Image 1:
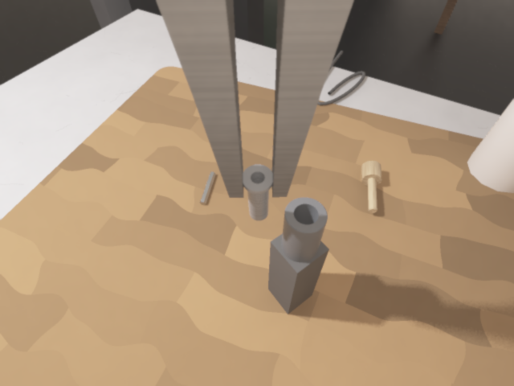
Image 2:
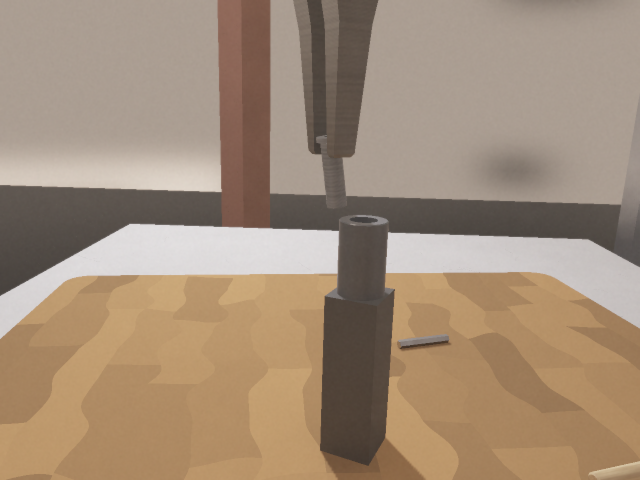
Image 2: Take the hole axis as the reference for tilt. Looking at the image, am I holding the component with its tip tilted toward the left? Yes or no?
No
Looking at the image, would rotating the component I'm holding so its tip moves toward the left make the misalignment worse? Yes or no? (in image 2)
No
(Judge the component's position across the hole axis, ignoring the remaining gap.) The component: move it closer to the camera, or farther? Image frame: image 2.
Closer
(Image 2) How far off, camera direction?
18.6 mm too far from the camera.
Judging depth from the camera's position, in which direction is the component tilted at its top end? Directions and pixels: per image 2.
Toward the camera's position
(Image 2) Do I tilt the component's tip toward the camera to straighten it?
Yes.
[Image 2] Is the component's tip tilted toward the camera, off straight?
No.
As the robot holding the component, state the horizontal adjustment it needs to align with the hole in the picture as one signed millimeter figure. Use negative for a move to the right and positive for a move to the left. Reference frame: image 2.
-11.4 mm
